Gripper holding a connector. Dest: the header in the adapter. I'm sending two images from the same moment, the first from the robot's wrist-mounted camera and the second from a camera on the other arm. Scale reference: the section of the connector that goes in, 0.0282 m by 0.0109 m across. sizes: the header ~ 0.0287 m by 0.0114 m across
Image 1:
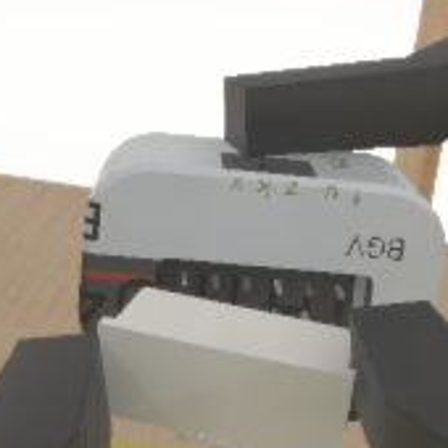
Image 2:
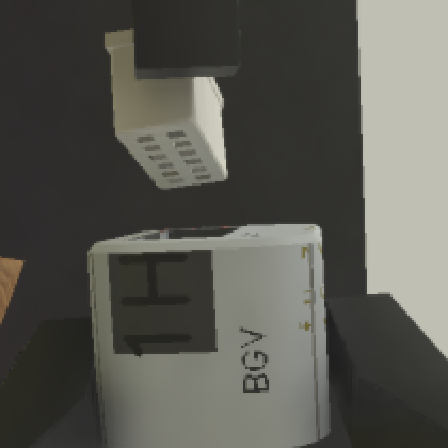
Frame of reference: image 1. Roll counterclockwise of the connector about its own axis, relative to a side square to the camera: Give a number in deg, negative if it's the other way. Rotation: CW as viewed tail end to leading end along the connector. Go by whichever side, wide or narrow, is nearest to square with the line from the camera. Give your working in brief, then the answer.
Across its leading end, its midline runs from (136, 324) to (356, 371)
Square to the camera, that would run from (146, 291) to (343, 404)
So it's rolled about 20° counterclockwise
Answer: 20

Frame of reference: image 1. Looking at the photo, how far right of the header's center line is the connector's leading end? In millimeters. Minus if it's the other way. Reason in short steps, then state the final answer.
Leading end at (245, 348), header at (262, 308)
Gap along the axis ≈ 10.4 mm
Pushed straight in, it lands at (241, 321)
Its miss has a component of 23.1 px left
Scale that way ≈ 7.56 px/mm
Offset = 23.1 / 7.56 = 3.1 mm
Answer: -3.1

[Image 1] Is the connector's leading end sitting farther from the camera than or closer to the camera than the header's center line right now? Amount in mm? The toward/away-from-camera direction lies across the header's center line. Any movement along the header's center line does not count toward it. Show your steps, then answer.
Image 1: leading end at (245, 348), header at (262, 308)
Image 2: leading end at (176, 159), header at (191, 233)
Let g be the gap along the axis, d the offset away from image 1's camera, and s the offset to the right in image 1
s ≈ -3.1 mm
In image 1 it looks 4.5 mm out along the axis: 0.31 g + 0.95 d + 0.03 s = 4.5
In image 2 it looks 10.5 mm out along the axis: 1.0 g - 0.04 s = 10.5
Solving: g = 10.4 mm, d = 1.4 mm
Answer: 1.4 mm farther

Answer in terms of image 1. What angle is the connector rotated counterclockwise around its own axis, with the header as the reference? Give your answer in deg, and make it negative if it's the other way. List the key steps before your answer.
Across its leading end, its midline runs from (136, 324) to (356, 371)
Matched to the header, that would run from (136, 328) to (356, 368)
So it's rolled about 2° clockwise
Answer: -2

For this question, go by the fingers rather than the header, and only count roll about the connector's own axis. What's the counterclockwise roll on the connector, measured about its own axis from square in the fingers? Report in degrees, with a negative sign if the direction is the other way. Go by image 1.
-13

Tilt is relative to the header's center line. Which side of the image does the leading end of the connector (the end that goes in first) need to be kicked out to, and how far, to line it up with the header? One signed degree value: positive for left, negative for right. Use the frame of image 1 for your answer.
16°

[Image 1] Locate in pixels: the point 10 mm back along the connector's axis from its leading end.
(226, 380)

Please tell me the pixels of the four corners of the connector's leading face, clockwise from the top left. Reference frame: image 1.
(141, 285), (363, 331), (349, 410), (133, 363)

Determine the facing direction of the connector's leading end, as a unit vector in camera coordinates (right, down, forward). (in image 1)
[0.14, -0.30, 0.94]

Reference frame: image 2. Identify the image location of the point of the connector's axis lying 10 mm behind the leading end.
(170, 93)

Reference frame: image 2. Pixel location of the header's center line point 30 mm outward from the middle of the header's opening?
(182, 18)

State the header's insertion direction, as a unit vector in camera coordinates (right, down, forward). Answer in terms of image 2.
[0.05, 1.00, 0.04]

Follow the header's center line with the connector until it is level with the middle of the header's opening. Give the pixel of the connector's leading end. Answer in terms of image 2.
(179, 233)
